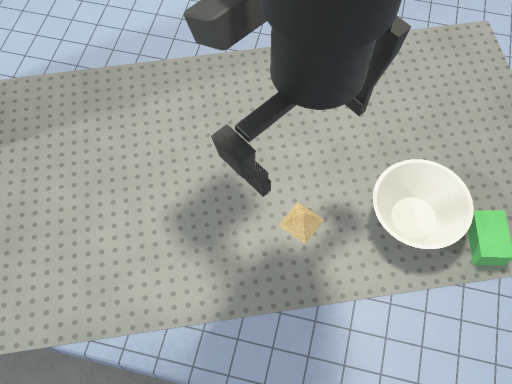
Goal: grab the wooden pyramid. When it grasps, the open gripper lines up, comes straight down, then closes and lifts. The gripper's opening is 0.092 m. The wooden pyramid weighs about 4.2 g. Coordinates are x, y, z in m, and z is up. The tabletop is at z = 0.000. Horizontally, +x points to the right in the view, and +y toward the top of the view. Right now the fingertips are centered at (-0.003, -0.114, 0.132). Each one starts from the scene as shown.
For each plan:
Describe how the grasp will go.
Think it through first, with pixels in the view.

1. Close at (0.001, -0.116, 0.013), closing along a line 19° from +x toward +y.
Open fingertips: (254, 229) and (346, 199)
Their height above the table: 0.013 m
Way in: clear.
The fingers overlap it by 0.008 m from their tips.
They meet a corner or a slope.
That's too steep for friction to hold.
Answer: It slips out of the fingers as they lift.

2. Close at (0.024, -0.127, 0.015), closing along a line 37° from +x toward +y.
Open fingertips: (287, 252) and (364, 197)
Their height above the table: 0.015 m
Way in: a finger hits the bowl at (373, 192).
Answer: A finger hits the bowl on the way in.
